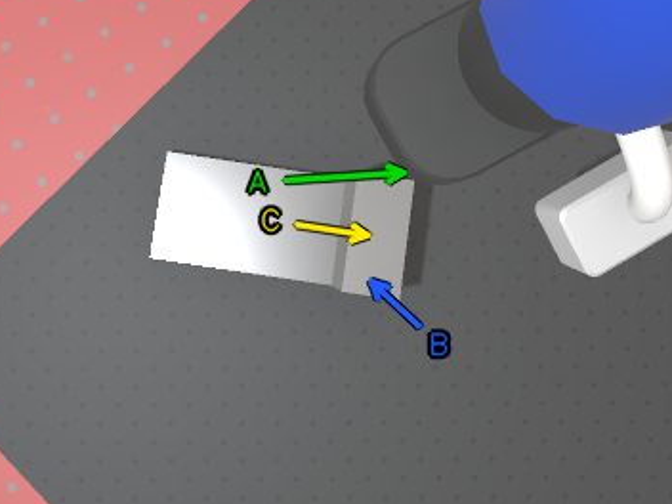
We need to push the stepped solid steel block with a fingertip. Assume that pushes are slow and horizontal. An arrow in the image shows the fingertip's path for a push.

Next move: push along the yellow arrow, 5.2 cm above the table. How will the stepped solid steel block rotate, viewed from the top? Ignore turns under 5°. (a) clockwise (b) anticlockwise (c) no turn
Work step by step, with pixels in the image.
The push goes from [297, 224] to [367, 235].
In the image, it goes mostly right.
The center of mass is at [313, 227].
The push's line passes through the center of mass.
Pushing right, through the center of mass, slides it with almost no turn.
Answer: c
